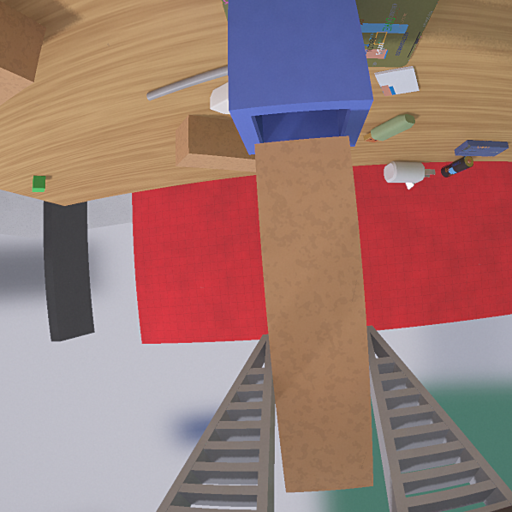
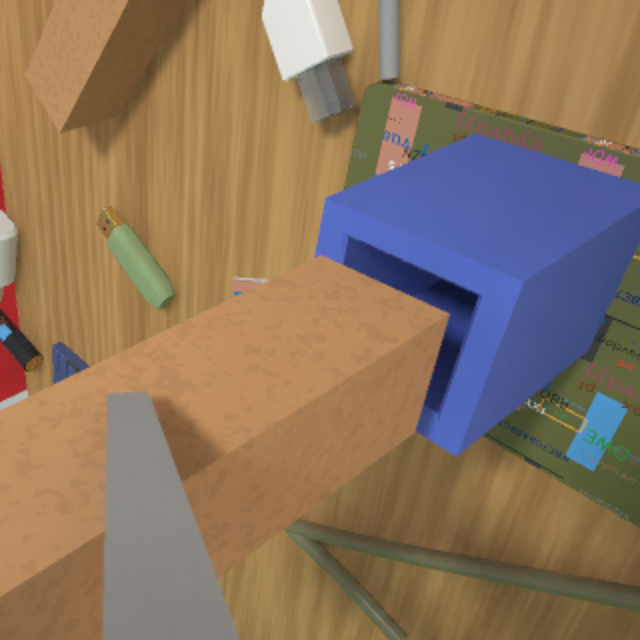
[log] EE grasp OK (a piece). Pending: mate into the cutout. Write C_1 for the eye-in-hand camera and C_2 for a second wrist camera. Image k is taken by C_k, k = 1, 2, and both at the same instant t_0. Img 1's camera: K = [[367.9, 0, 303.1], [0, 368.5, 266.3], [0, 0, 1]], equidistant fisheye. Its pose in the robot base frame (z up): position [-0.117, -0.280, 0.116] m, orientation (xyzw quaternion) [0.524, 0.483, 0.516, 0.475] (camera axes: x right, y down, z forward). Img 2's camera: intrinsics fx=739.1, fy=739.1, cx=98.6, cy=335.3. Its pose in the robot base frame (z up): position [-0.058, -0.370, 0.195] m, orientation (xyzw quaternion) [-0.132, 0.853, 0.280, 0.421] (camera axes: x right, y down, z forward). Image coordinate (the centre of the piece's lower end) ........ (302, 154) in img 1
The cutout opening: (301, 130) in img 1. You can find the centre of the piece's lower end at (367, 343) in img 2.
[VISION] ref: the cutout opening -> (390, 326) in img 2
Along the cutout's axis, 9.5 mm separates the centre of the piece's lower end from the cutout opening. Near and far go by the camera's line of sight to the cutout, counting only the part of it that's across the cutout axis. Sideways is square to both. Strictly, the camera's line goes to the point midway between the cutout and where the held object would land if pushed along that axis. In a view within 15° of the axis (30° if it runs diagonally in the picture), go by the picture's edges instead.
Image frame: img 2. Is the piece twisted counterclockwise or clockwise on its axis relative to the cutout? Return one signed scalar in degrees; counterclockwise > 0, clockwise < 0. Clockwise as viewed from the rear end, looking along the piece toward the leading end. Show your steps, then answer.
Across its leading end, its midline runs from (311, 313) to (431, 376)
Matched to the cutout, that would run from (311, 312) to (430, 378)
So it's rolled about 1° counterclockwise
Final answer: 1

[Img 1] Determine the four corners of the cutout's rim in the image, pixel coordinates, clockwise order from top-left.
(254, 116), (348, 110), (339, 141), (263, 147)

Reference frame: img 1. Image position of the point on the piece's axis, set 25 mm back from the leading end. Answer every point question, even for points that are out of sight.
(308, 224)

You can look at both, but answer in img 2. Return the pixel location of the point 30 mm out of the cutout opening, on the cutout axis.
(299, 380)

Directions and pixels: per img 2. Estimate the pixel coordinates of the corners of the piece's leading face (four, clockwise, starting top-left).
(320, 254), (449, 313), (414, 432), (302, 366)

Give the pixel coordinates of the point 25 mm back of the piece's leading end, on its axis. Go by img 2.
(288, 391)

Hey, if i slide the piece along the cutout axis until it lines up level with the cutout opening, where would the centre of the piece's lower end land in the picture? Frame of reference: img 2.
(394, 326)

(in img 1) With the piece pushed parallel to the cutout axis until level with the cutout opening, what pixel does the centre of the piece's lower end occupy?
(300, 129)
